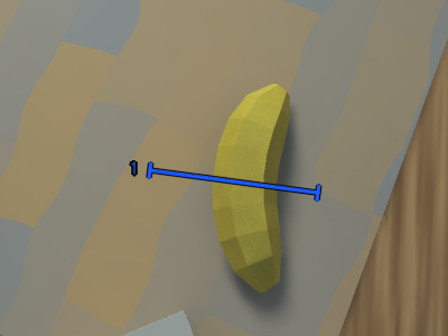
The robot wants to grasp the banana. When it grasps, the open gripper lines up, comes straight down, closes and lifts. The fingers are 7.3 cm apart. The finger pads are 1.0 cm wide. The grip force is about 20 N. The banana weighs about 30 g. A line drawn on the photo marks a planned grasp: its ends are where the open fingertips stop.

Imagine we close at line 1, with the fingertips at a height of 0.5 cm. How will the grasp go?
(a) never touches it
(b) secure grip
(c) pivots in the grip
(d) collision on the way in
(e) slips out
b
